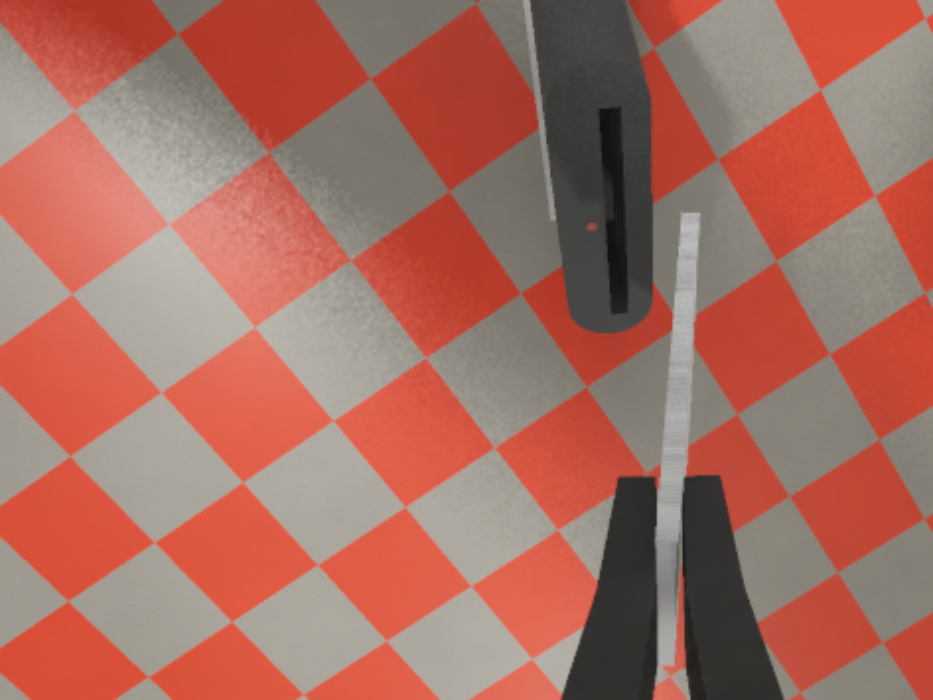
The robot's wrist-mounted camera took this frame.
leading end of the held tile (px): (687, 311)

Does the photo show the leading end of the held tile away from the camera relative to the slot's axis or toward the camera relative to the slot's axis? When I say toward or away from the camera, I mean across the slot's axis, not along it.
away

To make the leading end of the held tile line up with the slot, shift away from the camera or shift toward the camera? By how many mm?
toward, 6.1 mm
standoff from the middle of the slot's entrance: 22.2 mm
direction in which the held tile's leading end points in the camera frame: [0.08, -0.84, 0.53]

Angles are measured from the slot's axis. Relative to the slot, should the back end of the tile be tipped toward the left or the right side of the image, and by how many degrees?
Toward the right side, 13.4 degrees

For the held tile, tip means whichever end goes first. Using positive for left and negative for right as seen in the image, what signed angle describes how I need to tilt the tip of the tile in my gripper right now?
13.4°

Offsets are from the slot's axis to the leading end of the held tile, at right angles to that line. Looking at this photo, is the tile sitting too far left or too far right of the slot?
It's sitting too far right.

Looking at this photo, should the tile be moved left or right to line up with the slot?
It should be moved left.
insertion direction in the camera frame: [-0.14, -0.80, 0.59]
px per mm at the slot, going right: 5.1
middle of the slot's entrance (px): (615, 222)

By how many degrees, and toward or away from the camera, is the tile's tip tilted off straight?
2.1 degrees, toward the camera.

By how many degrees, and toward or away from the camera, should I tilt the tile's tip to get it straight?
2.1 degrees, away from the camera.
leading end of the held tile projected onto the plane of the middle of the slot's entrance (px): (668, 235)
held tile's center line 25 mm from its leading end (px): (679, 422)
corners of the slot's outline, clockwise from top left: (598, 108), (621, 106), (628, 312), (611, 314)
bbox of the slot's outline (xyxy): [598, 106, 628, 314]
